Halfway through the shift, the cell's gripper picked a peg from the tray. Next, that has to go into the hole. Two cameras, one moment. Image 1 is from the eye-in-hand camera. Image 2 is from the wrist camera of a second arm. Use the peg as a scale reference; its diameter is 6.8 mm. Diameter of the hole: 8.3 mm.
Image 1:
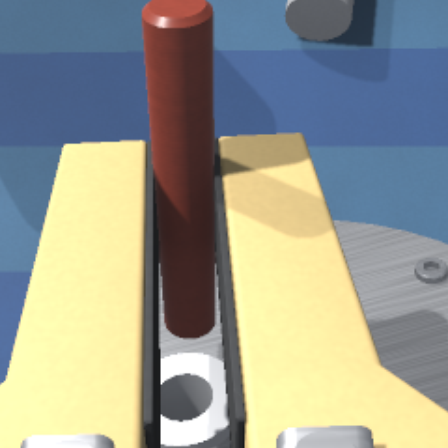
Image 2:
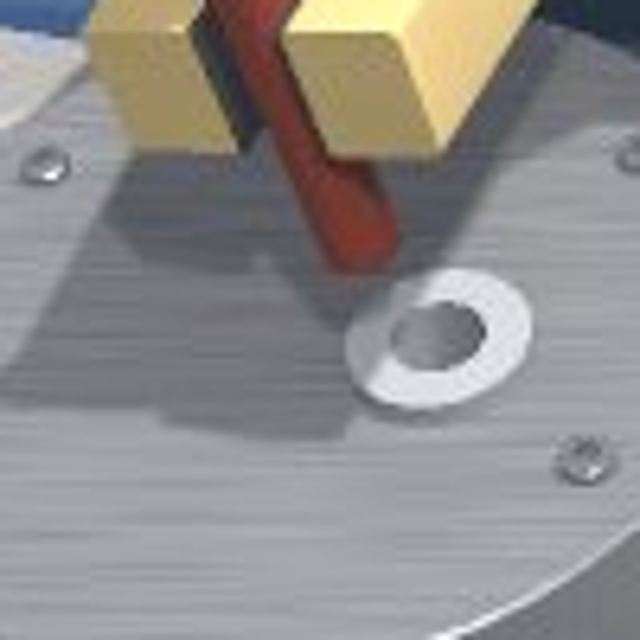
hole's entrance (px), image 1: [183, 396]
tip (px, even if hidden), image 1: [190, 322]
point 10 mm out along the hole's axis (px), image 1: [171, 349]
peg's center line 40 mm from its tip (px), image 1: [178, 46]
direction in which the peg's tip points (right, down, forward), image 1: [0.06, 0.72, 0.69]
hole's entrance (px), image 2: [437, 336]
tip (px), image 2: [365, 253]
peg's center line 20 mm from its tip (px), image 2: [283, 57]
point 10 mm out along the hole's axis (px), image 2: [413, 251]
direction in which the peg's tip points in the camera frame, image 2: [0.24, 0.65, 0.72]
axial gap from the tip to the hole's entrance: 12 mm
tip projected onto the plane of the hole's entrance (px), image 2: [396, 354]
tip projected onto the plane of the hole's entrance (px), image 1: [202, 379]

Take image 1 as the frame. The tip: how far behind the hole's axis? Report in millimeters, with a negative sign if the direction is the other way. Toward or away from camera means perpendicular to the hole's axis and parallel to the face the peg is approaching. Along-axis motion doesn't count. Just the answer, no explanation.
2

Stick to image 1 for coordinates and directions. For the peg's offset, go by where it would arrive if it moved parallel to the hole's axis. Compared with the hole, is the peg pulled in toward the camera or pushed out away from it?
Pushed out

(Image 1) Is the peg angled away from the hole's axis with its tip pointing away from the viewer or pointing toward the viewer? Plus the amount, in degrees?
away, 2 deg

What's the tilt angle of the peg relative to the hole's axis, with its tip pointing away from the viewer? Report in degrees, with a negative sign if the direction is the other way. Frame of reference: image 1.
2

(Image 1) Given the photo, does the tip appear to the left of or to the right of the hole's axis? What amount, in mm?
right, 3 mm

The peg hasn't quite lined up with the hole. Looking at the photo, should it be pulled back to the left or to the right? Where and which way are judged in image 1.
It should be pulled back to the left.

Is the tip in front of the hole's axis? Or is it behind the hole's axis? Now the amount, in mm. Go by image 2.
in front, 1 mm

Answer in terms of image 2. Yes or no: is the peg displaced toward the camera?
Yes
